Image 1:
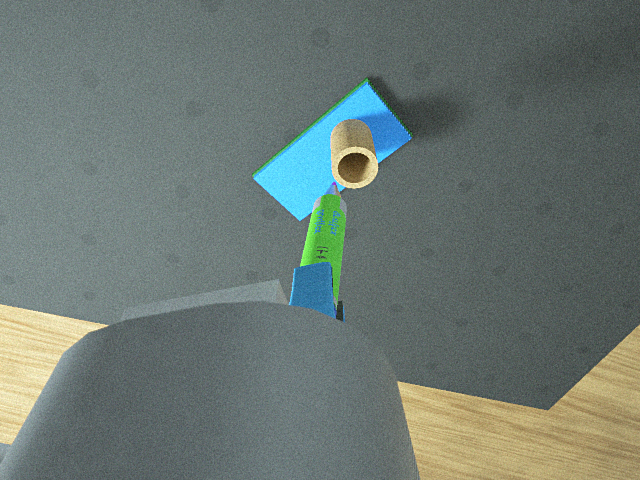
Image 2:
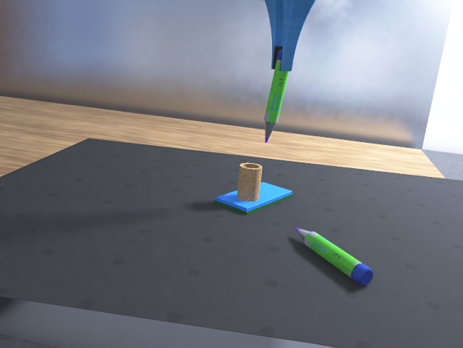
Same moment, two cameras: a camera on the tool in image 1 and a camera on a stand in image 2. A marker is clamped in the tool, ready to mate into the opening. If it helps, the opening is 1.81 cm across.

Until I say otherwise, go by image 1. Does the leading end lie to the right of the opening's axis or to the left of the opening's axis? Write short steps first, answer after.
Leading end at (334, 182), opening at (354, 168)
Gap along the axis ≈ 27.8 mm
Pushed straight in, it lands at (332, 155)
Its miss has a component of 20.7 px left
Scale that way ≈ 1.93 px/mm
Offset = 20.7 / 1.93 = 10.7 mm
Answer: left
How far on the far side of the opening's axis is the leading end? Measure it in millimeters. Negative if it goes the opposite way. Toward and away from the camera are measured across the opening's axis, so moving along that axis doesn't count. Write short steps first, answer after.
Image 1: leading end at (334, 182), opening at (354, 168)
Image 2: leading end at (265, 142), opening at (251, 165)
Let g be the gap along the axis, d the offset away from image 1's camera, and s the offset to the right in image 1
s ≈ -10.8 mm
In image 1 it looks 5.4 mm out along the axis: 0.48 g + 0.88 d + 0.04 s = 5.4
In image 2 it looks 25.7 mm out along the axis: 0.97 g + 0.25 d - 0.09 s = 25.7
Solving: g = 27.7 mm, d = -8.5 mm
Answer: -8.5
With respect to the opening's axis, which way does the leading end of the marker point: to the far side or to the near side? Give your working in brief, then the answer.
If it were straight, the marker would be seen about 30° from end-on
It's seen about 28° from end-on
Its rear end leans 30 - 28 = 2° to the near side, so its leading end points to the far side
Answer: far side
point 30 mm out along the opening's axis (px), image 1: (358, 198)
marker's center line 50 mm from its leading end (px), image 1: (324, 245)
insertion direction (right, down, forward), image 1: [0.00, -0.60, 0.80]
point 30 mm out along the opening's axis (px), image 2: (253, 138)
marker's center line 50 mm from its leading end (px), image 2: (276, 95)
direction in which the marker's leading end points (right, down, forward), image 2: [-0.19, 0.94, 0.30]
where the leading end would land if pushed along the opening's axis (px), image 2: (263, 168)
